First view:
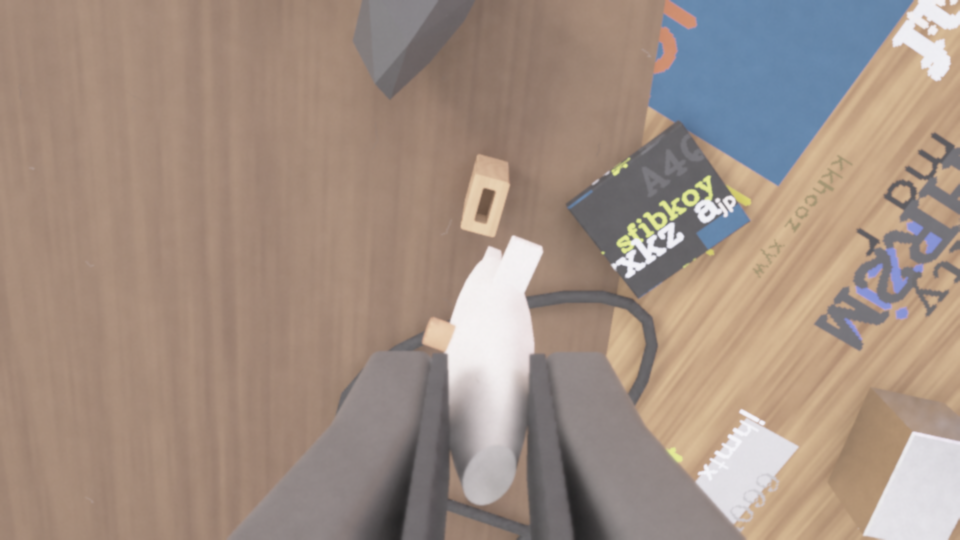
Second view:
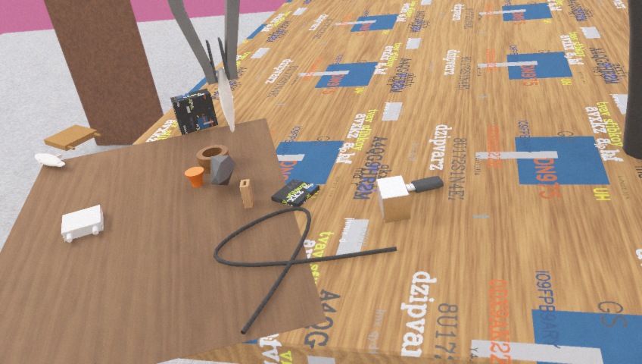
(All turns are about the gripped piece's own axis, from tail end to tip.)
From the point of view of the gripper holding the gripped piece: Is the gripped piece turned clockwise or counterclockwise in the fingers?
Clockwise
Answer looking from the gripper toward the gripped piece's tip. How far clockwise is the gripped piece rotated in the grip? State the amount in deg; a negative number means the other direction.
22
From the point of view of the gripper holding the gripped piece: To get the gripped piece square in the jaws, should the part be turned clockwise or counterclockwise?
Counterclockwise
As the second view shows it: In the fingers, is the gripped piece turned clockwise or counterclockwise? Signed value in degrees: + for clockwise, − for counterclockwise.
22
